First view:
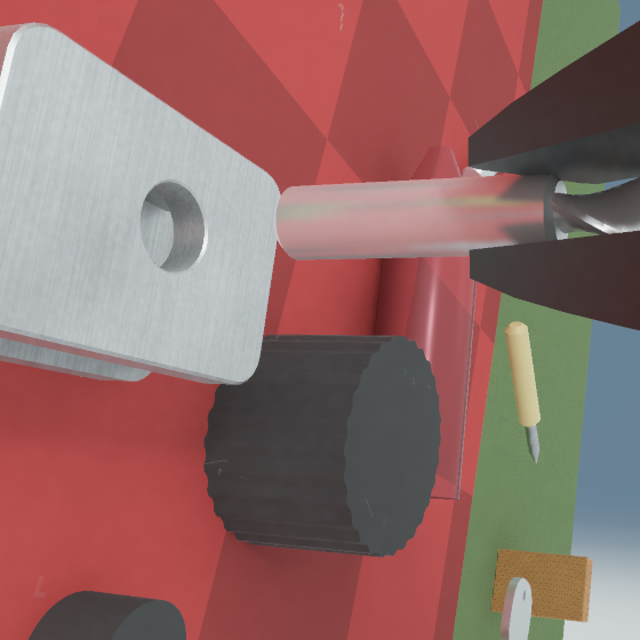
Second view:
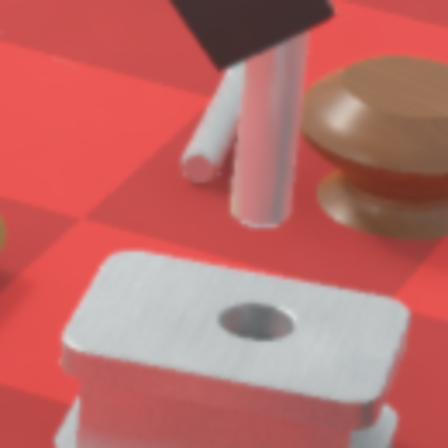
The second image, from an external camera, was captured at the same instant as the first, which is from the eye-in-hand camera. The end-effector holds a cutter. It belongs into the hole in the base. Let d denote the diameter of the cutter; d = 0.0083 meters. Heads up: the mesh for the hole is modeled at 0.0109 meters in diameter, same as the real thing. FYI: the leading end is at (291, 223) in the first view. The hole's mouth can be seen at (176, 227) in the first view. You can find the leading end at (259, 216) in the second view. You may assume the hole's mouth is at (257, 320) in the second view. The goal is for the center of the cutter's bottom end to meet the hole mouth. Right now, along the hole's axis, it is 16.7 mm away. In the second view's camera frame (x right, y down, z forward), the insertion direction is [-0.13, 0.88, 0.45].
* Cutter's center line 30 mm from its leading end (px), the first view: (545, 214)
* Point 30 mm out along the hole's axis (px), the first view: (402, 219)
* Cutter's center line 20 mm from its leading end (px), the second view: (273, 86)
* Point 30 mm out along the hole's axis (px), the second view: (277, 130)
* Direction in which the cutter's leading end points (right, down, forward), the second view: [-0.13, 0.89, 0.45]
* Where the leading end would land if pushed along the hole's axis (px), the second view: (249, 320)
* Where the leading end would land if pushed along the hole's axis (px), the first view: (169, 227)

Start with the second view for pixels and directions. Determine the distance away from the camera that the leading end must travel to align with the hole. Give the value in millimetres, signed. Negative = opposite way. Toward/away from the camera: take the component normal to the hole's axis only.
0.2
